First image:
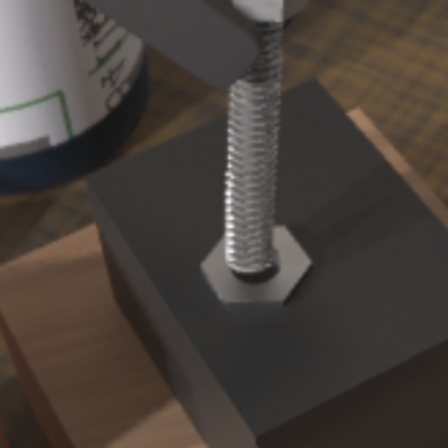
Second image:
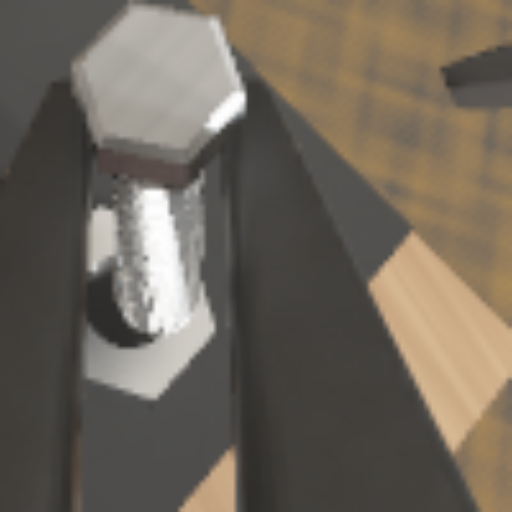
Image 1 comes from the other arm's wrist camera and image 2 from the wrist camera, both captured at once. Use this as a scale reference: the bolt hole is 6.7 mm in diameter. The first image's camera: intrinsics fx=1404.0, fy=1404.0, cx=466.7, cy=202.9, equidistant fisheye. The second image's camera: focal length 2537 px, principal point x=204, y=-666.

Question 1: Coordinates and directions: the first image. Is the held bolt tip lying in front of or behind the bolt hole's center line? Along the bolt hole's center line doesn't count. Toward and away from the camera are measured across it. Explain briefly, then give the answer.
The first image: leading end at x=248, y=260, bolt hole at x=256, y=263
The second image: leading end at x=157, y=295, bolt hole at x=126, y=301
Let g be the gap along the axis, d the offset away from the first image's camera, and s the offset to the right in the first image
s ≈ -0.9 mm
In the first image it looks 0.5 mm out along the axis: 0.65 g + 0.76 d = 0.5
In the second image it looks 1.9 mm out along the axis: 0.43 g - 0.84 d + 0.34 s = 1.9
Solving: g = 2.4 mm, d = -1.4 mm
Final answer: In front

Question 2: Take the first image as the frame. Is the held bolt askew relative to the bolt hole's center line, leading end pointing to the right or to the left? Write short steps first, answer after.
Leading end at x=248, y=260
30 mm back along its center line: x=257, y=35
If it were straight, that would be at x=225, y=80
The difference has a component of 37.0 px to the right
At about 9.03 px/mm, that's 37.0 / 9.03 = 4.1 mm
Its back end leans asin(4.1 / 30) = 8° that way, so its leading end points to the left
Final answer: Left

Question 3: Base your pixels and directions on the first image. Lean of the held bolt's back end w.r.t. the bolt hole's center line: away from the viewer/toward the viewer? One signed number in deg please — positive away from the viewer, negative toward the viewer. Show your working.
Leading end at x=248, y=260
30 mm back along its center line: x=257, y=35
If it were straight, that would be at x=225, y=80
The difference has a component of 51.2 px away from the viewer
At about 5.94 px/mm, that's 51.2 / 5.94 = 8.6 mm
Its back end leans asin(8.6 / 30) = 17° that way, so its leading end points toward the viewer
Final answer: +17
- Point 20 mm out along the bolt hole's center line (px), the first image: x=242, y=151
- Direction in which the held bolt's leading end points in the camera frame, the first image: [-0.11, 0.87, 0.49]
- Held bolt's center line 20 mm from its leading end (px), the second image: x=158, y=190
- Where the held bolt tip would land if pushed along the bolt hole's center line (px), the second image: x=147, y=305
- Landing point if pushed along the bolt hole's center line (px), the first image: x=250, y=272
